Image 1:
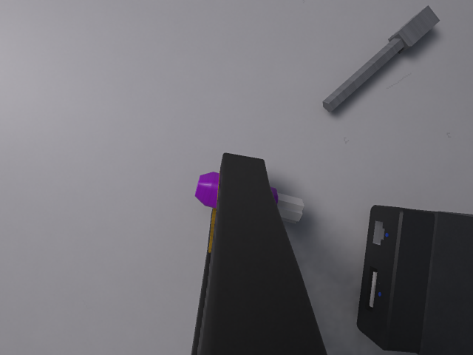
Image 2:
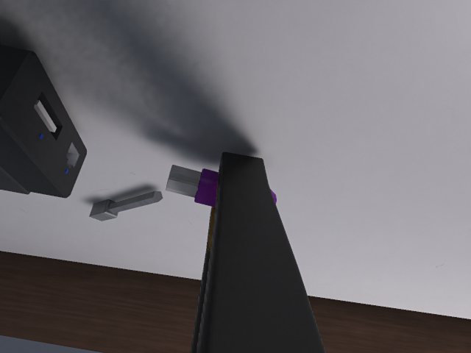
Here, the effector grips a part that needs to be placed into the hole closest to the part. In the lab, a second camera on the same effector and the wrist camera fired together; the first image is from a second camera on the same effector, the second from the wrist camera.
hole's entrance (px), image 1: (377, 232)
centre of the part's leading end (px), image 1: (299, 211)
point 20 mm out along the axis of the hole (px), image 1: (343, 228)
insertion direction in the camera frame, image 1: [0.98, 0.15, 0.14]
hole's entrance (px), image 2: (73, 155)
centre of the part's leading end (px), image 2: (168, 177)
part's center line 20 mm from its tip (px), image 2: (207, 187)
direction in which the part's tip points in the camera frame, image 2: [-0.96, -0.25, -0.15]
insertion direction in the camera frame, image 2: [-0.98, -0.19, -0.06]
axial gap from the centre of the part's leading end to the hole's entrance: 45.2 mm
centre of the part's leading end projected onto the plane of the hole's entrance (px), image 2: (76, 159)
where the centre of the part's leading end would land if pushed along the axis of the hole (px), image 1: (378, 222)

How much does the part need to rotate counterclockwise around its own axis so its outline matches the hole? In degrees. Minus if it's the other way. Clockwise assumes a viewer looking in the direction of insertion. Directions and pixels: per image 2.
33

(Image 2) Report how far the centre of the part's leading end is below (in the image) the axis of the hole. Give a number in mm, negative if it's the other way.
1.8

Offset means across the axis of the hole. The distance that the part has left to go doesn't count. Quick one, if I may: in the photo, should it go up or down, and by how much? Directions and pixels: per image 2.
Up, 1.8 mm

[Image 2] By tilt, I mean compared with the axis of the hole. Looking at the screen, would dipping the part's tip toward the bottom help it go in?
Yes

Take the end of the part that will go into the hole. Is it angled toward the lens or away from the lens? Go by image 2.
Toward the lens

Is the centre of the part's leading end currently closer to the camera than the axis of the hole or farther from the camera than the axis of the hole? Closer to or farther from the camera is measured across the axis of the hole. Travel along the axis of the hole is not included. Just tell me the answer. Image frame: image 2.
farther

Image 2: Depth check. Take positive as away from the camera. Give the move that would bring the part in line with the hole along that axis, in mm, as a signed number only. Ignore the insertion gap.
-5.2

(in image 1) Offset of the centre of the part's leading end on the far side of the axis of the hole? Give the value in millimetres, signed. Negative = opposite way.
0.2
